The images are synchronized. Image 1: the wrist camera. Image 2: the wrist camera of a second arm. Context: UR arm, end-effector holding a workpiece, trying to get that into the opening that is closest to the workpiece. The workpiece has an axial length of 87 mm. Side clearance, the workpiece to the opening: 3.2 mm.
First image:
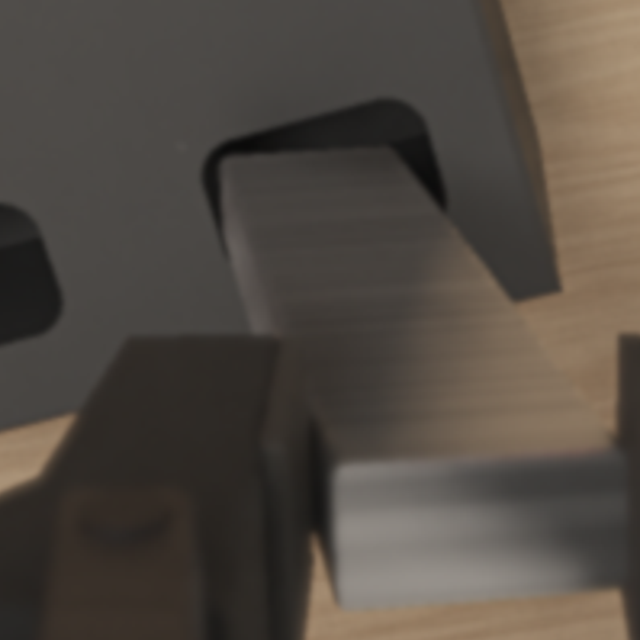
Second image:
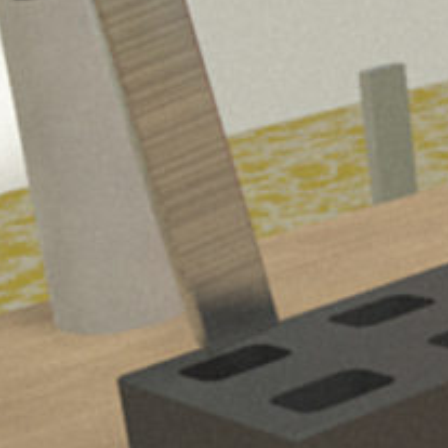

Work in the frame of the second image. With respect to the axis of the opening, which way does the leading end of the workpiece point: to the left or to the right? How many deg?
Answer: Right, 8°
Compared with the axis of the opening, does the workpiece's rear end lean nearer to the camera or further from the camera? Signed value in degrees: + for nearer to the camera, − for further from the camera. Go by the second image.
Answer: 8
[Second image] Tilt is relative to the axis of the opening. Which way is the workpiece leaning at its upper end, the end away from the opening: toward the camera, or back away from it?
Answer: Toward the camera
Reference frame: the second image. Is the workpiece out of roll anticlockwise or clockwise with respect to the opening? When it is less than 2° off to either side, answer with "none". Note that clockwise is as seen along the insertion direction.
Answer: Clockwise
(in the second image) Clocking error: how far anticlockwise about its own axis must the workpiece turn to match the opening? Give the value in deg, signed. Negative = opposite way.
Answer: 14
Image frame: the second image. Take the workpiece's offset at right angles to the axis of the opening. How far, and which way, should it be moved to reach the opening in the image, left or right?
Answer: 1.4 mm left
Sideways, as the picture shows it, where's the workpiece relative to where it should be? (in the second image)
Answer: Too far right
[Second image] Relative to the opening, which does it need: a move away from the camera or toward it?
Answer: away
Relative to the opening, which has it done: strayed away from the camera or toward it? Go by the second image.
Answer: toward
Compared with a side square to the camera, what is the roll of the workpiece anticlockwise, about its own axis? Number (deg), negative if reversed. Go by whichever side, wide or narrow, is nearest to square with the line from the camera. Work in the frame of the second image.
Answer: 16
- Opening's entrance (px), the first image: (323, 188)
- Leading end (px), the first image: (309, 195)
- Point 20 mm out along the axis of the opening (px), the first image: (311, 256)
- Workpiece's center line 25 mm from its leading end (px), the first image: (342, 258)
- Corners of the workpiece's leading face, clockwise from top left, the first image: (219, 156), (396, 145), (398, 233), (224, 244)
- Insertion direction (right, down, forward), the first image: [0.09, -0.30, 0.95]
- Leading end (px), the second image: (237, 334)
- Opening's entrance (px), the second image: (235, 362)
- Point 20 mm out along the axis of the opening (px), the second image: (222, 273)
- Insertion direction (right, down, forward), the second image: [0.17, 0.93, 0.33]
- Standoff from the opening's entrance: 6.6 mm
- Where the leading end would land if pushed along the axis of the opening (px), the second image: (242, 362)
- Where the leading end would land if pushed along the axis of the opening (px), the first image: (313, 174)
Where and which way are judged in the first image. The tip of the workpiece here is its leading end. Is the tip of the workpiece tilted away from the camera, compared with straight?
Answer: Yes
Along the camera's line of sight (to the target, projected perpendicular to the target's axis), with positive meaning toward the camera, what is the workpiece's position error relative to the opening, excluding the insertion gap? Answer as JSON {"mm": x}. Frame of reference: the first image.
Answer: {"mm": 1.3}
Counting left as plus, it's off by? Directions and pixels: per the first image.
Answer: 1.2 mm
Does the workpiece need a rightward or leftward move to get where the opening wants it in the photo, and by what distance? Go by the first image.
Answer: Rightward, 1.2 mm
